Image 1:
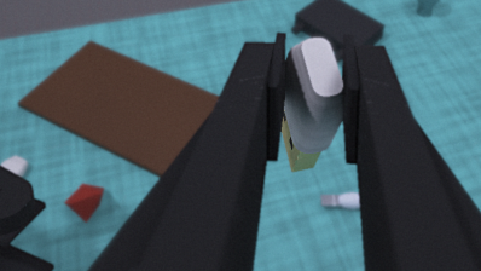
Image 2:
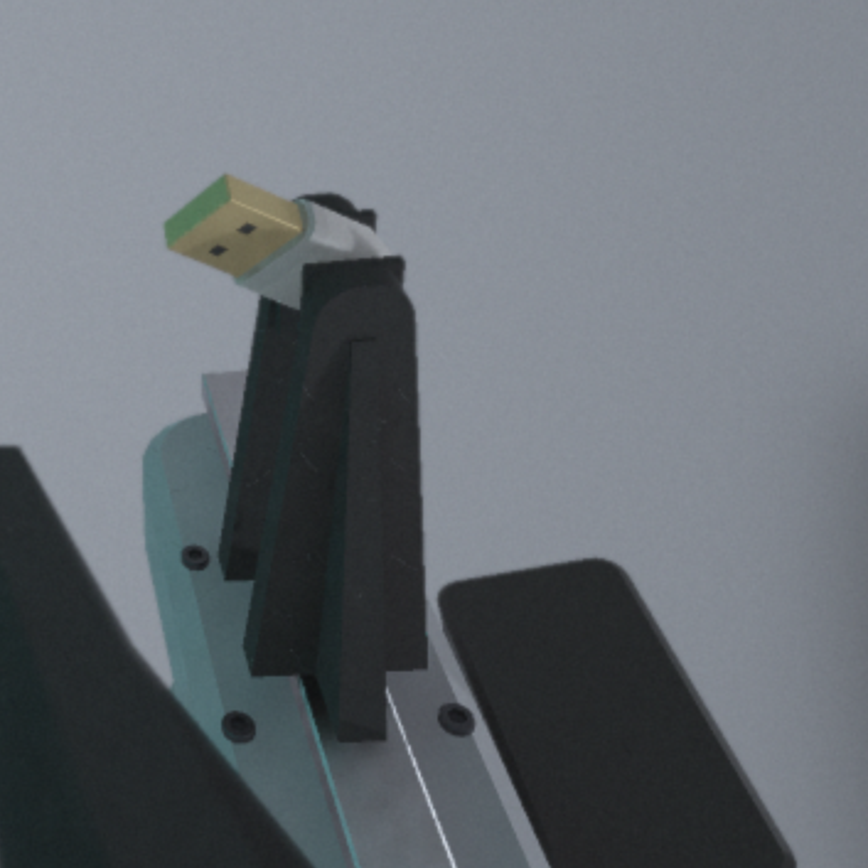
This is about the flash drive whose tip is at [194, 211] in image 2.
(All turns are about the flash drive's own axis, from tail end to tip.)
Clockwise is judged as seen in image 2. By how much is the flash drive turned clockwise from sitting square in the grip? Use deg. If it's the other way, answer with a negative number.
17
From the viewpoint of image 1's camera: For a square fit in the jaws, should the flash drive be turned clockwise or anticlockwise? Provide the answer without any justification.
Clockwise
